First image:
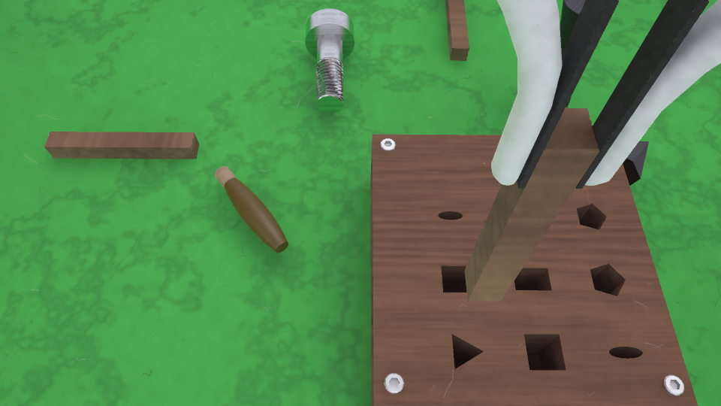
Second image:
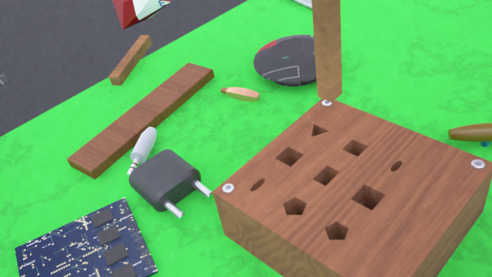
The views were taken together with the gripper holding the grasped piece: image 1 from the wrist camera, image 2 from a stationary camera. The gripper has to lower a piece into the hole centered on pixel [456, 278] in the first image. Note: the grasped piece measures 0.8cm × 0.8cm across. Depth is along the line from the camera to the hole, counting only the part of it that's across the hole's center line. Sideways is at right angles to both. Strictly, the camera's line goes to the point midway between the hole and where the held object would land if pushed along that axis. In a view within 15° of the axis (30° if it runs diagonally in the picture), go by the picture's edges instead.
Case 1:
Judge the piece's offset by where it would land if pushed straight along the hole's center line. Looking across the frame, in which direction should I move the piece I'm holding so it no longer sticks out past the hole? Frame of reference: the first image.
To the left.
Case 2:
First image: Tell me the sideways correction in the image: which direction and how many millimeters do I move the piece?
Left, 6.9 mm
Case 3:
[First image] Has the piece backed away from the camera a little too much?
No
